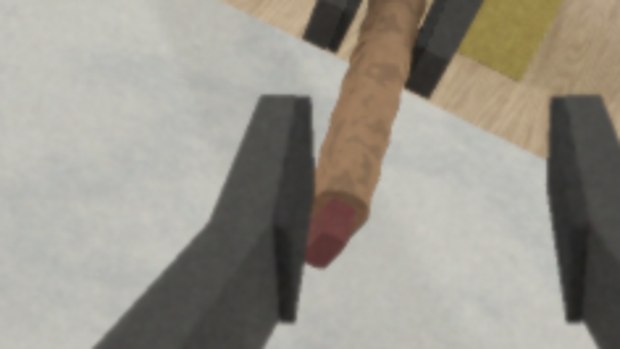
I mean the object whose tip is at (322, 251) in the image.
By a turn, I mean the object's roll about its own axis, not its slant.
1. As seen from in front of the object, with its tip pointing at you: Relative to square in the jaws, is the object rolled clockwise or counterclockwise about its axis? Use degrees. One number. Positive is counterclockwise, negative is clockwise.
-10
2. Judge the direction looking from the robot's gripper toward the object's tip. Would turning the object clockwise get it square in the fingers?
Yes
